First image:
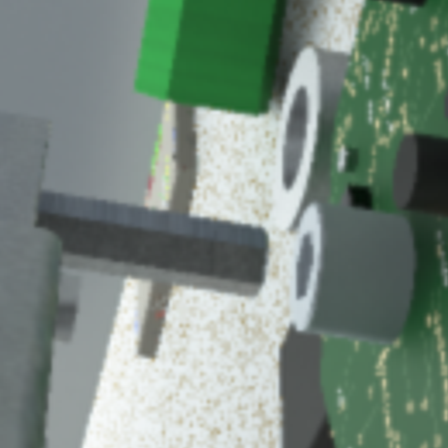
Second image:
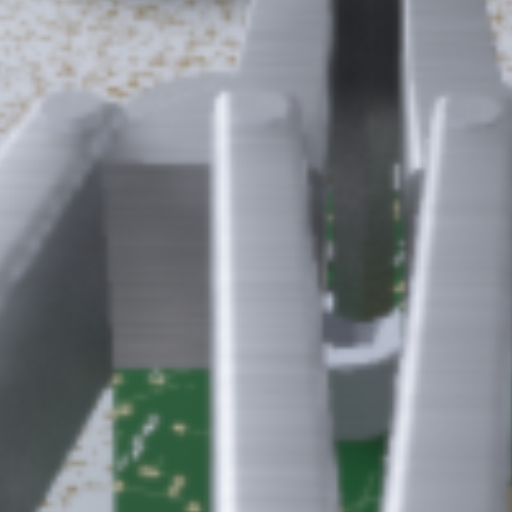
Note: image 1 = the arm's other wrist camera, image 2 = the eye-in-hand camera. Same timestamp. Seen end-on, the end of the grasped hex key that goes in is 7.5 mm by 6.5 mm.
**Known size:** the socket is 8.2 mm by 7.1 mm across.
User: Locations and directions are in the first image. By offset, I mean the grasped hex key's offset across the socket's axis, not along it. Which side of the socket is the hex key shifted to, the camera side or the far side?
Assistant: The camera side, 3.8 mm.

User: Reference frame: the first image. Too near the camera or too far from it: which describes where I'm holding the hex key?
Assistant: Too near the camera.
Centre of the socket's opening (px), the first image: [304, 265]
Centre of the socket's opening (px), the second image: [346, 327]
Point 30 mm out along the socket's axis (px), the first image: [34, 220]
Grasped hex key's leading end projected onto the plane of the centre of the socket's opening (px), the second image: [363, 346]
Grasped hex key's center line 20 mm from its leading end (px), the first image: [77, 232]
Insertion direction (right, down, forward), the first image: [0.98, 0.17, 0.04]
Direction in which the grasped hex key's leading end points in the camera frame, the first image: [0.98, 0.17, 0.04]
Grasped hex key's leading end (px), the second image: [363, 306]
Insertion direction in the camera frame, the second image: [0.00, 0.88, 0.47]

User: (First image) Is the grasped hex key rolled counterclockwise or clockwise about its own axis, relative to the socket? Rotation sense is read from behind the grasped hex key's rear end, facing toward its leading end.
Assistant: Counterclockwise
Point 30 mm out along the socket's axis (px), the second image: [348, 90]
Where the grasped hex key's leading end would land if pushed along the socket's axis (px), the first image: [311, 271]
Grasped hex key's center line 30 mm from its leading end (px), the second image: [367, 61]
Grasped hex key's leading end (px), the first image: [262, 263]

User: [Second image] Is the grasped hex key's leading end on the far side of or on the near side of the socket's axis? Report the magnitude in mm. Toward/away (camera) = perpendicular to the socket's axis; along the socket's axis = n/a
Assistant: Near side, 3.4 mm
